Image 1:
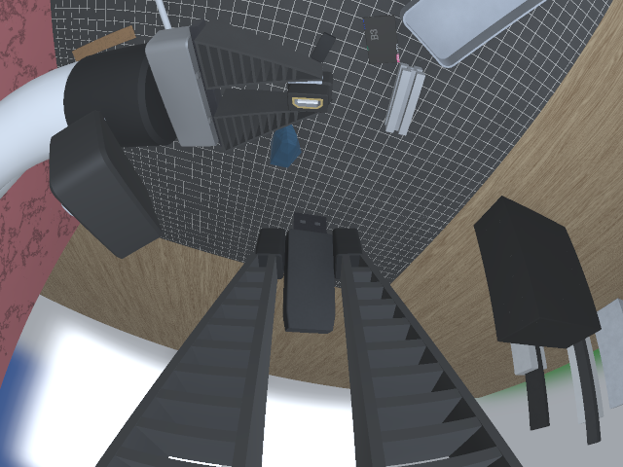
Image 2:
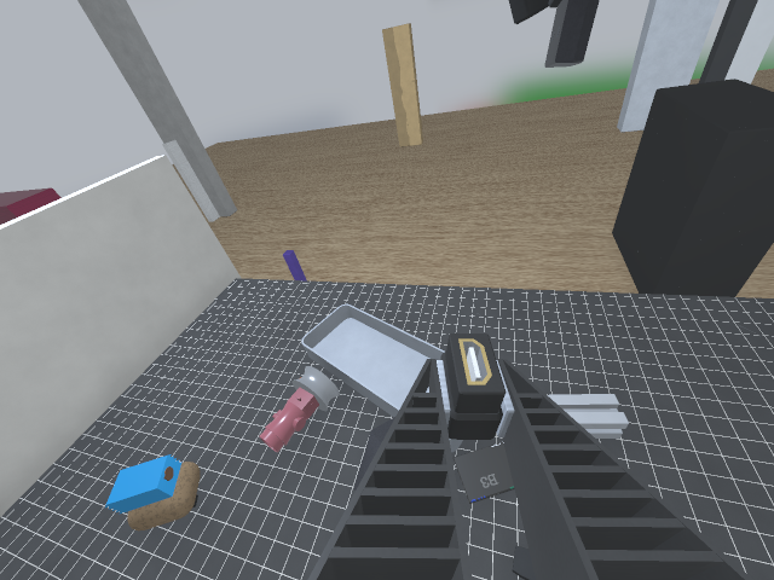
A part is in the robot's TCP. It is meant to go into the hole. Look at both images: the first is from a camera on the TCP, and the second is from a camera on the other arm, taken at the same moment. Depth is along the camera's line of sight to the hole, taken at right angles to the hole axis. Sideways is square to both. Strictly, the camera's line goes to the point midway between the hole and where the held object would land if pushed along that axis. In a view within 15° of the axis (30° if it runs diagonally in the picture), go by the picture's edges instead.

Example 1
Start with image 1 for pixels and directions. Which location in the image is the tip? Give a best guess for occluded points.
[308, 216]
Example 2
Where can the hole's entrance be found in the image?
[307, 103]
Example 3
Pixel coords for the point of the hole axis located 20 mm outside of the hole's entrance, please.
[303, 126]
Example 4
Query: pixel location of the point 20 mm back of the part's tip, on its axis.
[308, 259]
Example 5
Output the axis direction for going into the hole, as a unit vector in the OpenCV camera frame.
[0.11, -0.85, 0.51]
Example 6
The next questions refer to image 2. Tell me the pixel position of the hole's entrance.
[475, 360]
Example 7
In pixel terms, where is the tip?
[562, 65]
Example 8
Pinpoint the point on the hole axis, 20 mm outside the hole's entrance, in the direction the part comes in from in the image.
[487, 310]
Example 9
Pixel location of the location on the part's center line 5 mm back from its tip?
[571, 28]
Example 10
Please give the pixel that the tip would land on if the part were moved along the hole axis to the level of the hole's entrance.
[487, 338]
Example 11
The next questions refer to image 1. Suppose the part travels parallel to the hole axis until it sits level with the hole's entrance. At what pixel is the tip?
[322, 112]
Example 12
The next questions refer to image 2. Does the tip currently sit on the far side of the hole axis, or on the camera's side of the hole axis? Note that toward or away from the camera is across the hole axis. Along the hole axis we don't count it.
Far side
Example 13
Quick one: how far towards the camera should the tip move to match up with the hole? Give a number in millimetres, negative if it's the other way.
9.9
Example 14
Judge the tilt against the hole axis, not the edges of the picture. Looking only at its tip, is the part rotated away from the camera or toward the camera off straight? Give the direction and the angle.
Toward the camera, 6°
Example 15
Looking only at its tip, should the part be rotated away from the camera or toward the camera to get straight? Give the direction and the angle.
Away from the camera, 6°
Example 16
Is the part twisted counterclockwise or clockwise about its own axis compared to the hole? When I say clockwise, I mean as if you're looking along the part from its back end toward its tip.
Clockwise
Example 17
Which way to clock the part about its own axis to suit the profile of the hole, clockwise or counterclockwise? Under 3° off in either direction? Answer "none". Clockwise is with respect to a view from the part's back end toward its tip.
Counterclockwise
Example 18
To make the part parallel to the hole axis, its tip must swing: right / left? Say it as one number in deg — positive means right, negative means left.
-2
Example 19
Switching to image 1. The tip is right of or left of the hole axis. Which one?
Right
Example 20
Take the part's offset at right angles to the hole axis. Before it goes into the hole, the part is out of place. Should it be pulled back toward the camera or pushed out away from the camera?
Pulled back
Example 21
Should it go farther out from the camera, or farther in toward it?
Farther in toward the camera, 4.7 mm.
